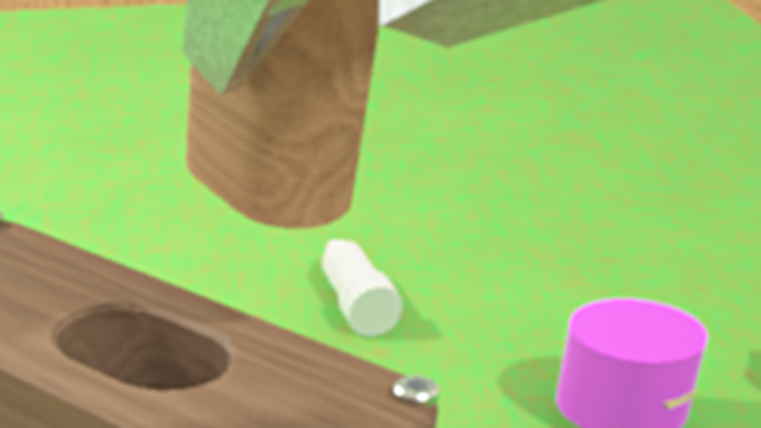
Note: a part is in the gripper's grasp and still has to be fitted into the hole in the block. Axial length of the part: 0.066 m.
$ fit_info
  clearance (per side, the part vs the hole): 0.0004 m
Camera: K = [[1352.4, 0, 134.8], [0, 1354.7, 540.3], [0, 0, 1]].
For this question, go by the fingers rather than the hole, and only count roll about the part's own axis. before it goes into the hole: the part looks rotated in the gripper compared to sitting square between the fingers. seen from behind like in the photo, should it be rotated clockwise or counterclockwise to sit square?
counterclockwise
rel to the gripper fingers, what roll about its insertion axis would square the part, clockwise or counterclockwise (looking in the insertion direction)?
counterclockwise
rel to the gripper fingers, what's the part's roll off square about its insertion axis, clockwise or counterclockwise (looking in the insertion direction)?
clockwise
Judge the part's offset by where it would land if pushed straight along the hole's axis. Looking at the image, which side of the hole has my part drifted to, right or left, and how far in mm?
Right, 20.5 mm
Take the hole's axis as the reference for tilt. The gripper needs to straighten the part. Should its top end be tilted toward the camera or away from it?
away
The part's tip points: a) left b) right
a
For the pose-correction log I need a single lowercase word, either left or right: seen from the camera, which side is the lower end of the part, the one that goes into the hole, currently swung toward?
left
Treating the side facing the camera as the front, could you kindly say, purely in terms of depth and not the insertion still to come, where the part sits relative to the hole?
Behind it
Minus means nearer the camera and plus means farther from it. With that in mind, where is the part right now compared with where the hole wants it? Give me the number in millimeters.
+7.2 mm
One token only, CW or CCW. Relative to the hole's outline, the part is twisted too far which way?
CW
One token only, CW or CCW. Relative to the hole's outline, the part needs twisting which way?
CCW
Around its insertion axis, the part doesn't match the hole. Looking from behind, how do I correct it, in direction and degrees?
Counter-clockwise by 15.0°
